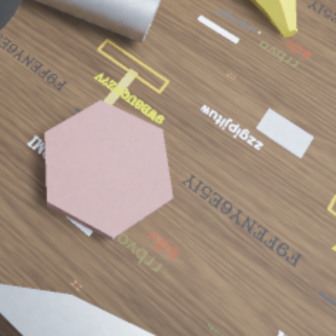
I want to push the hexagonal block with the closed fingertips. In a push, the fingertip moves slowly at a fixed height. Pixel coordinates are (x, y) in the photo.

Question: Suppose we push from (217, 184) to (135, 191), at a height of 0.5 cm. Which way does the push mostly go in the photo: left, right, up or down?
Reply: left

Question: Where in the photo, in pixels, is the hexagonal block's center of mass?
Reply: (105, 167)

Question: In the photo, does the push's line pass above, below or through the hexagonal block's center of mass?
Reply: Below it

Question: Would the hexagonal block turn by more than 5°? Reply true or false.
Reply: true
